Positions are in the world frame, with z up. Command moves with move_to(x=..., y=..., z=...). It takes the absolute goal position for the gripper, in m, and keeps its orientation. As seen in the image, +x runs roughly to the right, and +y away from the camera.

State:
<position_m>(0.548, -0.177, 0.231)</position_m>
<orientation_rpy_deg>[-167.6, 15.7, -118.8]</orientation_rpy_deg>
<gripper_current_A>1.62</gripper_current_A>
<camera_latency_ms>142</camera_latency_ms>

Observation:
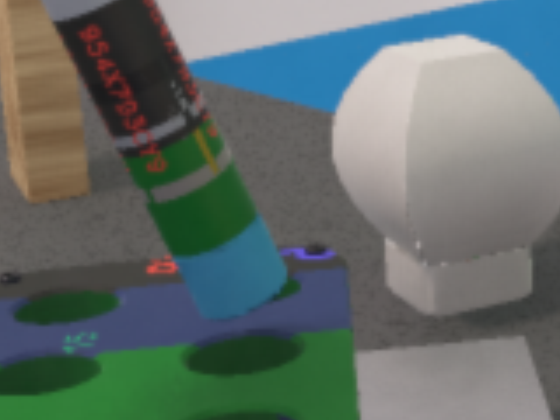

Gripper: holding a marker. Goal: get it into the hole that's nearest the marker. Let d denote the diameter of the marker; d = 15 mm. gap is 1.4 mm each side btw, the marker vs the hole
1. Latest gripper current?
1.62 A
